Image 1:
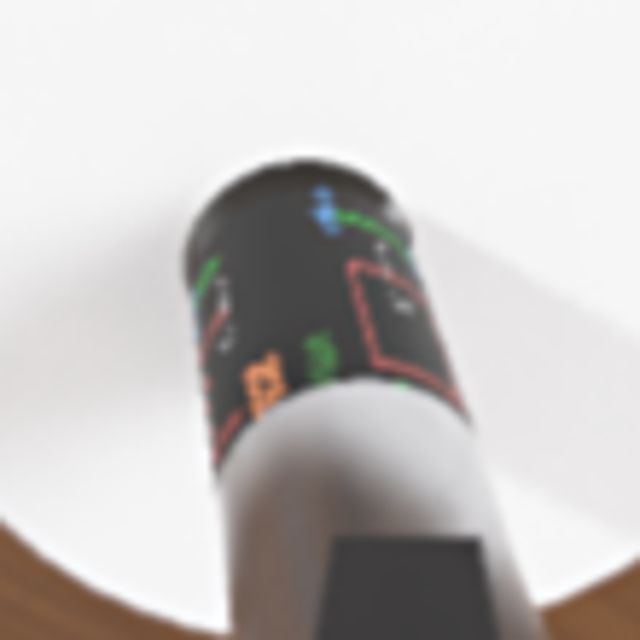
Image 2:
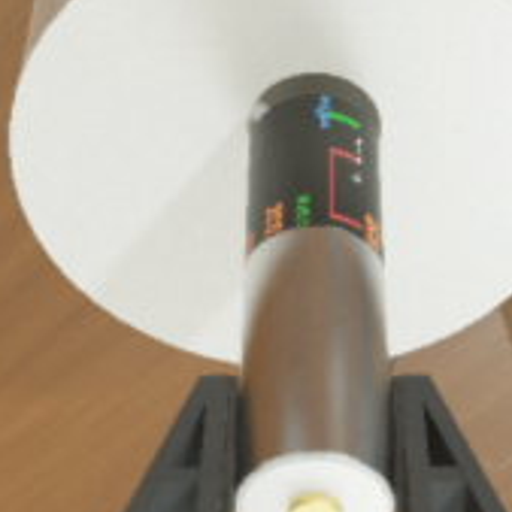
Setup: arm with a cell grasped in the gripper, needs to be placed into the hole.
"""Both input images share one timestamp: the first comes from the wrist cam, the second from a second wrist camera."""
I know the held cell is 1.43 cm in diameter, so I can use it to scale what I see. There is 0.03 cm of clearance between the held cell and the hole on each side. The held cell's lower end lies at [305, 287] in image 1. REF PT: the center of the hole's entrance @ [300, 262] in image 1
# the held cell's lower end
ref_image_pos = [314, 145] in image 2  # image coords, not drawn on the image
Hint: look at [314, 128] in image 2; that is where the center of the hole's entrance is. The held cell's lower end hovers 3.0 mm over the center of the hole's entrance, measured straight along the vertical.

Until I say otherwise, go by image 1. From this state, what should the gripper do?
It's lined up and straight, so guide it straight in.
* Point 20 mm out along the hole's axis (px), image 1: [341, 447]
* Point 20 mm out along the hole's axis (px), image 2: [315, 252]
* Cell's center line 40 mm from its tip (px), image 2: [314, 421]
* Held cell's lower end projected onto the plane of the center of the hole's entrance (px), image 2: [314, 128]
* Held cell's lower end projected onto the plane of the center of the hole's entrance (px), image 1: [299, 263]
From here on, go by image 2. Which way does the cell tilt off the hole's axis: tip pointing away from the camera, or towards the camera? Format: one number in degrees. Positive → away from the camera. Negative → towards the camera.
0
